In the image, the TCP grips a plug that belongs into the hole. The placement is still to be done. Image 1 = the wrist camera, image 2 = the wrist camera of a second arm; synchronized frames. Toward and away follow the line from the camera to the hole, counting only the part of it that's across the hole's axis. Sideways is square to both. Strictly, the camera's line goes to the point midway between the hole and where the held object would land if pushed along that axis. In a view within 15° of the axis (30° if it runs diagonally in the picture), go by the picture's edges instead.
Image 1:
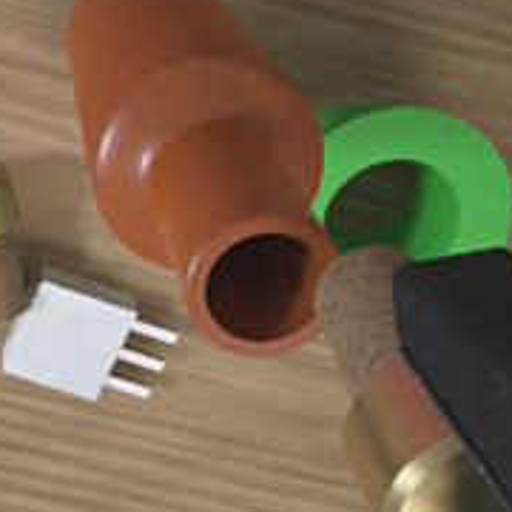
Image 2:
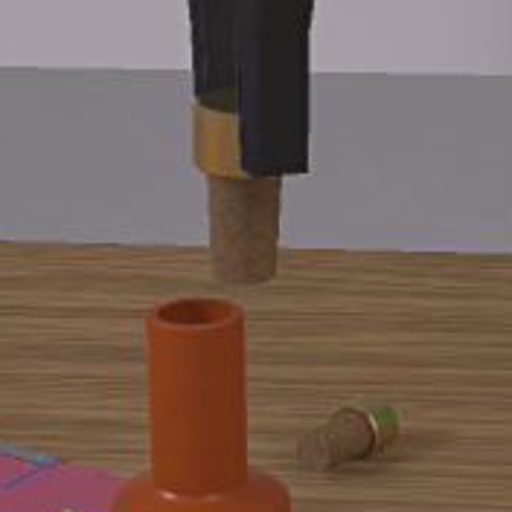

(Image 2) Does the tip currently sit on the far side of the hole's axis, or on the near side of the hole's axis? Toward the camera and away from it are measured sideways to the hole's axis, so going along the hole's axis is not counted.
far side

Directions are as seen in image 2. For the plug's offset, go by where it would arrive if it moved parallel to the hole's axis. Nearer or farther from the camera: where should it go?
nearer

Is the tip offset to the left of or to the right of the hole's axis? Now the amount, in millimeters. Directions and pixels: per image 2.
9.2 mm right

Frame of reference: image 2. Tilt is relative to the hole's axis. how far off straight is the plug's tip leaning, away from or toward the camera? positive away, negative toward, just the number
+5°

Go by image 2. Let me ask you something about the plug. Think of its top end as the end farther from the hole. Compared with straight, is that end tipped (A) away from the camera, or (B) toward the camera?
B
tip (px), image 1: [369, 293]
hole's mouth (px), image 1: [266, 288]
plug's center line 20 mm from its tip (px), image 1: [439, 413]
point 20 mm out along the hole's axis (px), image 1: [312, 385]
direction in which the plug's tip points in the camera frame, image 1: [-0.03, -0.46, 0.89]
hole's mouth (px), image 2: [194, 312]
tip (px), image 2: [243, 272]
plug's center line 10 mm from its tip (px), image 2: [244, 222]
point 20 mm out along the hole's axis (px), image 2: [191, 207]
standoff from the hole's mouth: 6.3 mm
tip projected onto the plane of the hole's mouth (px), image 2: [244, 304]
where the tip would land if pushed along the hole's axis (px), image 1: [352, 267]
